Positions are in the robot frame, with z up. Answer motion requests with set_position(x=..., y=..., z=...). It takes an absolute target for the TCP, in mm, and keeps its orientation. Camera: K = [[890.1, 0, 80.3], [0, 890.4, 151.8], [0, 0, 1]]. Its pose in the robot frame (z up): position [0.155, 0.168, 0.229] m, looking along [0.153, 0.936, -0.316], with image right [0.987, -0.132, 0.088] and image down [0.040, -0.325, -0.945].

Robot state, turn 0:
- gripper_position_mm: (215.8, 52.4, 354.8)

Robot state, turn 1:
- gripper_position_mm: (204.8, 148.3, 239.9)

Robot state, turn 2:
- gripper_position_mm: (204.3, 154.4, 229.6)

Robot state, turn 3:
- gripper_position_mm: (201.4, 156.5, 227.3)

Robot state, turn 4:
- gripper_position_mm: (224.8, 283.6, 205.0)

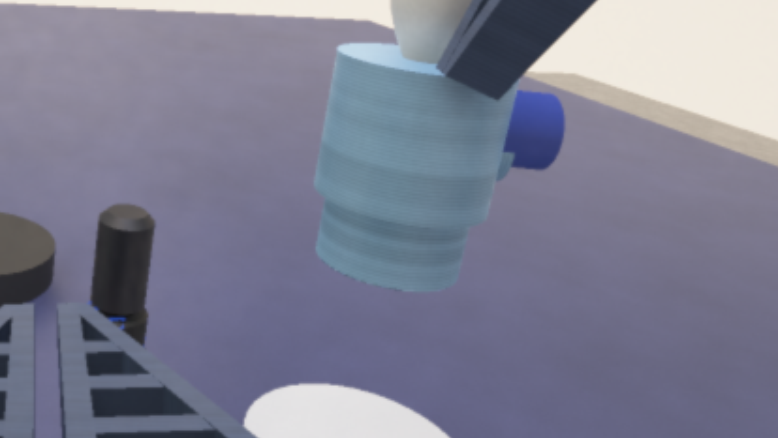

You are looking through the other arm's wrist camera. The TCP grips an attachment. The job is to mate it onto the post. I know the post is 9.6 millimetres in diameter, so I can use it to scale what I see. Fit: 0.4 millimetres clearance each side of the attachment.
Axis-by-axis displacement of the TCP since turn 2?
(20.5, 129.2, -24.6)

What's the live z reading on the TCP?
205.0 mm

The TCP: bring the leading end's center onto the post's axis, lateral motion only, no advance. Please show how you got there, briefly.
Now at (224.8, 283.6, 205.0)
Move by (-37.2, 18.7, 0.0)
x: 224.8 - 37.2 = 187.6
y: 283.6 + 18.7 = 302.3
z: 205.0 + 0.0 = 205.0
Final answer: set_position(x=187.6, y=302.3, z=205.0)
